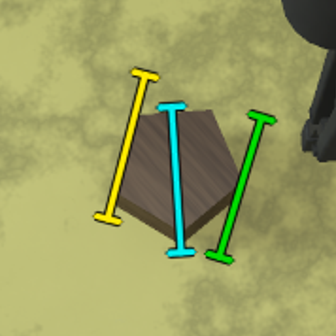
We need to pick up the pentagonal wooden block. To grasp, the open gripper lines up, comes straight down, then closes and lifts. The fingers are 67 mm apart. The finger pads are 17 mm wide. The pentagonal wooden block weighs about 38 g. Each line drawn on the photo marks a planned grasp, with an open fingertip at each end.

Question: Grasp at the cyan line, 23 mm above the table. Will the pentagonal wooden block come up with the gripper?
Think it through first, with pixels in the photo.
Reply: Open fingertips: [171, 106] and [181, 252]
Way in: clear.
The fingers overlap it by 6 mm from their tips.
Width at the pads: 53 mm
Once gripped, the pads press on it head-on.
Weight: about 38 g
Center of mass: [176, 174], 2 mm horizontally from the middle of where it's gripped
The pads can hold that.
Answer: Yes
